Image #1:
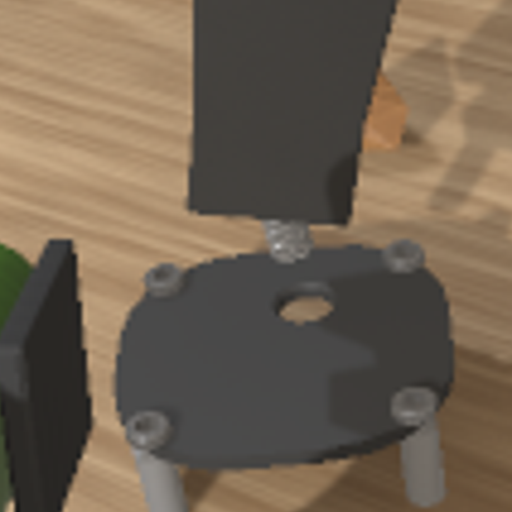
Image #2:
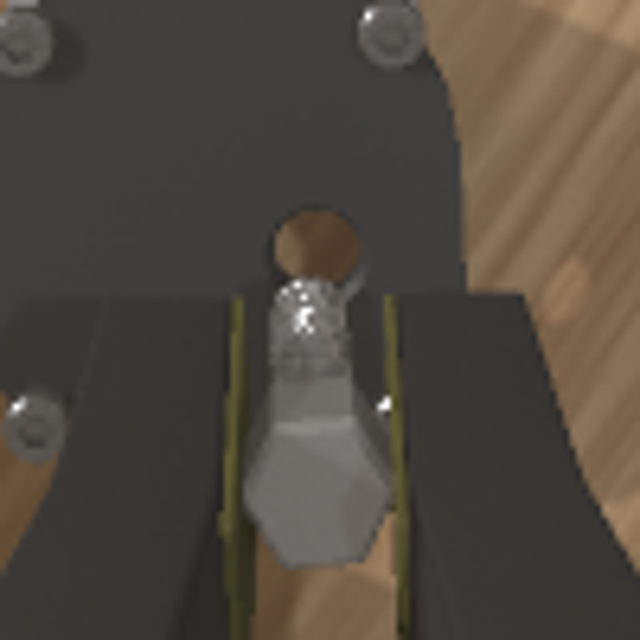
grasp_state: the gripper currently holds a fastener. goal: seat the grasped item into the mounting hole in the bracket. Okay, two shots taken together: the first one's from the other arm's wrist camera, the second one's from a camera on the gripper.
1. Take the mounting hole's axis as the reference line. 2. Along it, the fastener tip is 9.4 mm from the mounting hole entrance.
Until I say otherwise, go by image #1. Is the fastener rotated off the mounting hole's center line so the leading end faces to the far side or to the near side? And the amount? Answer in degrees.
Can't tell exactly from this view: somewhere between 24 degrees to the near side and 8 degrees to the far side. I'd look again from closer, or from another side.
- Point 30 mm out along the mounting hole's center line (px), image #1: (273, 114)
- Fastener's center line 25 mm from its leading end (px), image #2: (318, 484)
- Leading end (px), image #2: (308, 313)
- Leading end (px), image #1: (292, 248)
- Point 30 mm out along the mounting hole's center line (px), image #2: (313, 480)
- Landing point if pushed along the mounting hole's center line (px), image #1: (302, 304)
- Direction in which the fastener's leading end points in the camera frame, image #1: [0.17, 0.89, 0.43]
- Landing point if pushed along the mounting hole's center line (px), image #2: (310, 253)
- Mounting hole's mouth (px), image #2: (317, 257)
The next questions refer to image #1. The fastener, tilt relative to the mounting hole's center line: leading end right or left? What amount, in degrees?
Hard to tell from this view: probably between 10 degrees left and 22 degrees right. A closer look or another angle would help.
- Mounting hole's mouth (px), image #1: (304, 301)
